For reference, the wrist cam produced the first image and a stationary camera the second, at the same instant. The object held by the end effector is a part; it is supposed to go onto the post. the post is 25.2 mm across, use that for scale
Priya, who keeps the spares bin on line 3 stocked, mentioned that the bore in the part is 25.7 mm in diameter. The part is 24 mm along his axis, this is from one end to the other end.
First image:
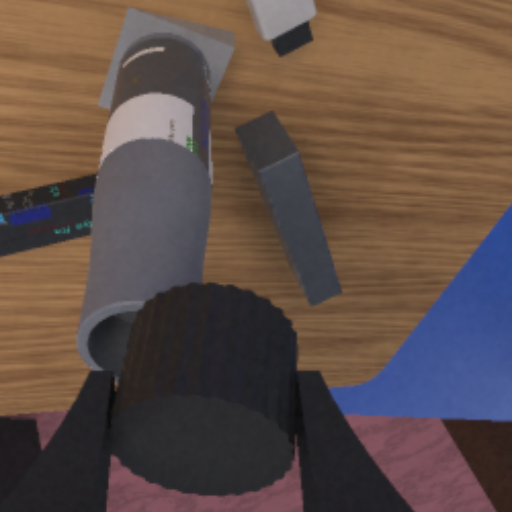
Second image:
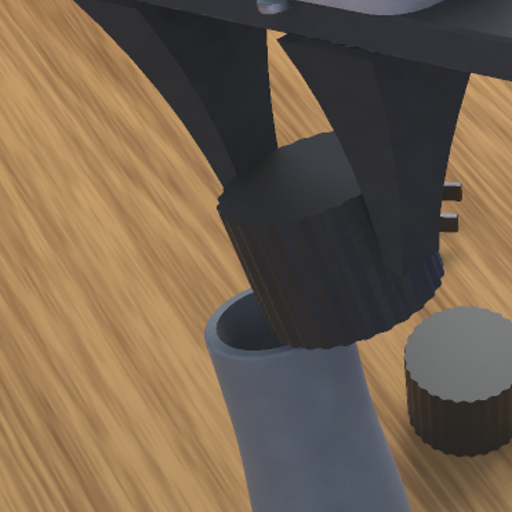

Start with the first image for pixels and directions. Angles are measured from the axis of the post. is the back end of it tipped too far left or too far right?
left

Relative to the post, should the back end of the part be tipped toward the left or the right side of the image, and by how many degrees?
Toward the right side, 6 degrees

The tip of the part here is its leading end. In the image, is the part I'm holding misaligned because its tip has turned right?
Yes

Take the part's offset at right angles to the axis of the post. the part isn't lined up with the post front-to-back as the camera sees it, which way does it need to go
back, away from the camera

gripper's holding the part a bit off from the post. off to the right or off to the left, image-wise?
to the right

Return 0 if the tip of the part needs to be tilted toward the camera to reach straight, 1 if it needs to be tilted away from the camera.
1

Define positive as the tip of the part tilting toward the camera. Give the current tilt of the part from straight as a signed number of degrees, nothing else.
4

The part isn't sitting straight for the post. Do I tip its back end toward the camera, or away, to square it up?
Toward
